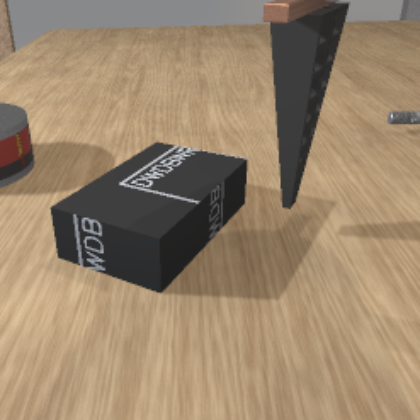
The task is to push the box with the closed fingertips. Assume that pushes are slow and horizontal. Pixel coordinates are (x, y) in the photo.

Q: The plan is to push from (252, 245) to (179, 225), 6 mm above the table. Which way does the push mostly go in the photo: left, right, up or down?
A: left

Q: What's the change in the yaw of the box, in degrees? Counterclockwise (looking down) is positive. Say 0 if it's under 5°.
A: 0
